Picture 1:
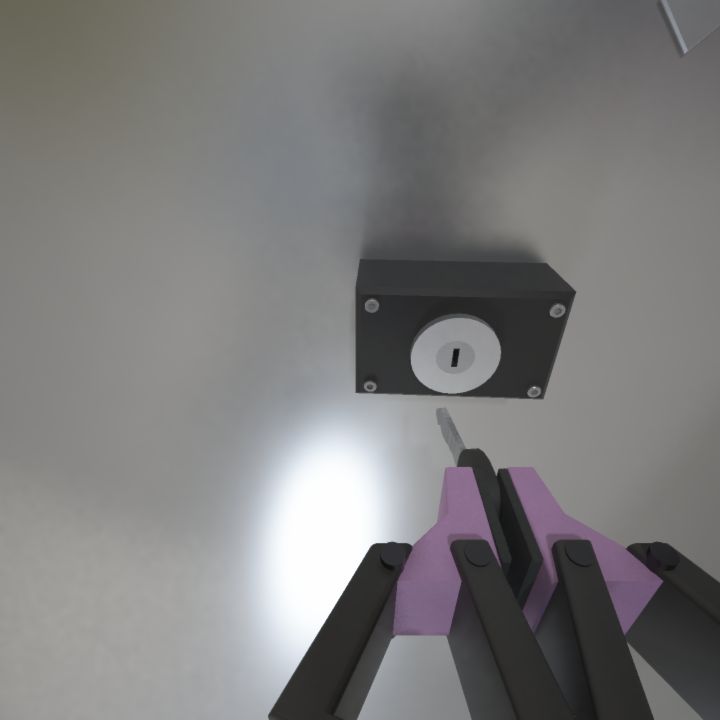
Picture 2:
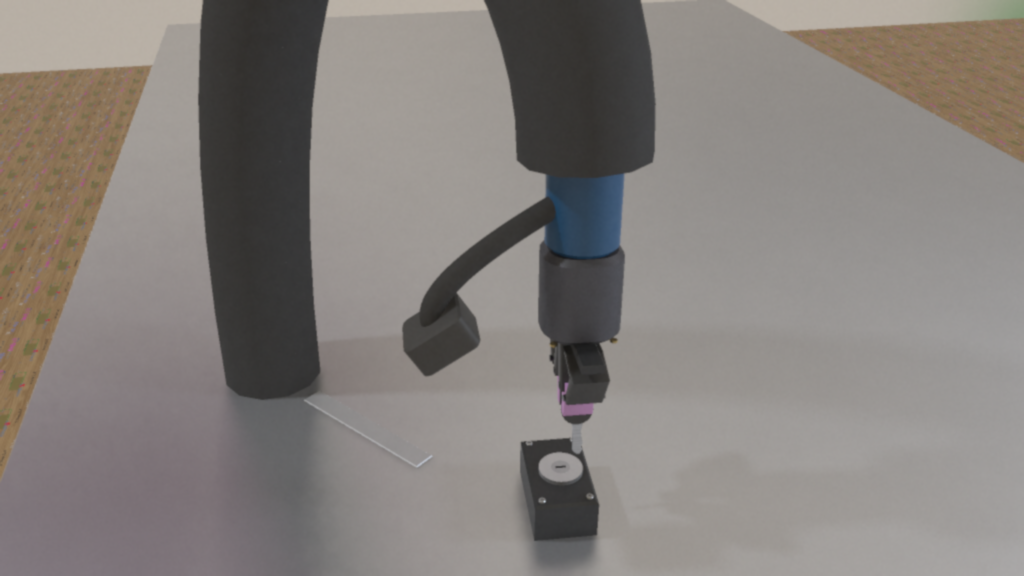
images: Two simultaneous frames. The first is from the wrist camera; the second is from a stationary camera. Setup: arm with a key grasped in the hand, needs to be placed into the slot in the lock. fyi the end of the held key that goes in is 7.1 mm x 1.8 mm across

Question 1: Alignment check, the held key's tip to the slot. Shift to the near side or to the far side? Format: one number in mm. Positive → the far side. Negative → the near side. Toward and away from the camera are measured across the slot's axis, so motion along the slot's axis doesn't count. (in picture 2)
4
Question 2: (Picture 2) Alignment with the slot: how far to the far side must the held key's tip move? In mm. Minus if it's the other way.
4
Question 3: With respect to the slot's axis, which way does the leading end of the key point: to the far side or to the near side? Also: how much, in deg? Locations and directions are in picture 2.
9° to the near side
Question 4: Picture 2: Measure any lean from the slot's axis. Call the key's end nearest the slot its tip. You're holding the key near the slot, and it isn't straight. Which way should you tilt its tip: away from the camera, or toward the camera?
away
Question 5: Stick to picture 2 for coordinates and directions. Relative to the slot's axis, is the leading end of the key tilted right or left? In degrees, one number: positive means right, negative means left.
3
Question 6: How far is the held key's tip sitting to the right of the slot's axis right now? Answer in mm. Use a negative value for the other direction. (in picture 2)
11
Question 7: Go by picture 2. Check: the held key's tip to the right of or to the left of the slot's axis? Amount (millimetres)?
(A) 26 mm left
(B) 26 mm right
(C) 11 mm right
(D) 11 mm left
C
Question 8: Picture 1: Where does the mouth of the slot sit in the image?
(455, 357)
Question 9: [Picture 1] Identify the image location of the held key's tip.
(439, 410)
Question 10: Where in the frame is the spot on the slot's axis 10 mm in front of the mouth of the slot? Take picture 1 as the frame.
(460, 374)
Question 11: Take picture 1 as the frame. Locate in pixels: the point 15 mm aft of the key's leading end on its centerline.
(454, 443)
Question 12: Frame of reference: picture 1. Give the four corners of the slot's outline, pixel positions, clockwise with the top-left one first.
(453, 348), (459, 348), (457, 367), (450, 366)
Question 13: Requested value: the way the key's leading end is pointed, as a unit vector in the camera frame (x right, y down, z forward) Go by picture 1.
[-0.12, -0.51, 0.85]
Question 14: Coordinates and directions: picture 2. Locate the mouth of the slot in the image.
(560, 466)
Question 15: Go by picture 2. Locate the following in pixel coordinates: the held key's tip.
(577, 452)
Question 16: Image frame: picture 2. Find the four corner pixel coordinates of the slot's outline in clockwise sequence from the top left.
(555, 466), (565, 465), (566, 467), (555, 468)
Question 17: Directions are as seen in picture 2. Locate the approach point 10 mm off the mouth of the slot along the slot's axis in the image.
(561, 455)
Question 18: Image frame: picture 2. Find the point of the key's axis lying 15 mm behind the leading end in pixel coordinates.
(577, 433)
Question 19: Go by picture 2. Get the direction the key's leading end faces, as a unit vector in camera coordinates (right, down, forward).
[0.03, 0.94, 0.35]
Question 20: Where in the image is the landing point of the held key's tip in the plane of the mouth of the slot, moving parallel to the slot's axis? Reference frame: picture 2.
(576, 471)
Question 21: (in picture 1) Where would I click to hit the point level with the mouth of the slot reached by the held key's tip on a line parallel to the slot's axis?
(433, 381)
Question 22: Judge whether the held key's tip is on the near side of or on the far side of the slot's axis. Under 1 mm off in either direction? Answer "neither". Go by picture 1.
Far side
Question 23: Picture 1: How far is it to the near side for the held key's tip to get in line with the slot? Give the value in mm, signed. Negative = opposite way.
8
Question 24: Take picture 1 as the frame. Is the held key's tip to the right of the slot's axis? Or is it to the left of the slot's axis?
Left
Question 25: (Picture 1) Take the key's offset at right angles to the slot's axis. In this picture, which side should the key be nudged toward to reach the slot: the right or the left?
It should be nudged toward the right.
